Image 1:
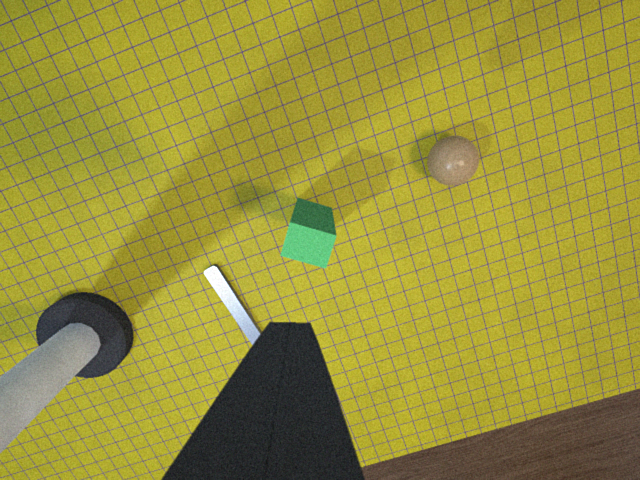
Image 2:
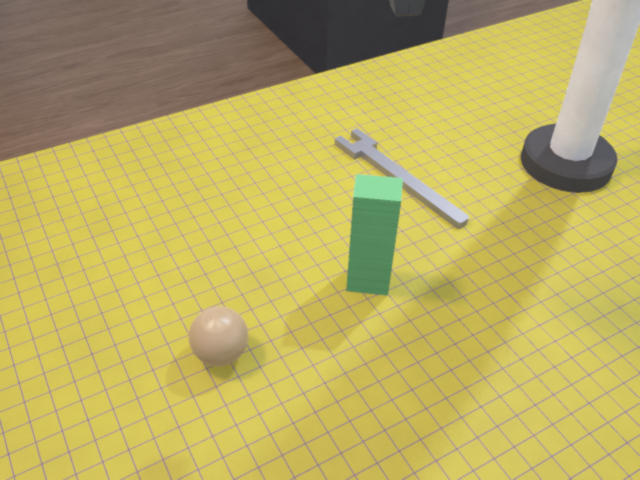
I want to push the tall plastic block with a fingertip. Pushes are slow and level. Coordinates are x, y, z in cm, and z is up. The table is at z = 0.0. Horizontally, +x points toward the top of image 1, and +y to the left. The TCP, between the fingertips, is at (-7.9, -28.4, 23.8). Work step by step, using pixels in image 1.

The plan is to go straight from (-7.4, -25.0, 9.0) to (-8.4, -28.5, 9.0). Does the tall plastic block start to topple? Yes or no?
Center of mass: (309, 228)
Path: (258, 226) to (305, 239)
The push is 9.0 cm up, and the edge of the base is 1.7 cm past the center of mass.
Tipping takes table friction over about 0.2, and most tables have more.
Answer: Yes
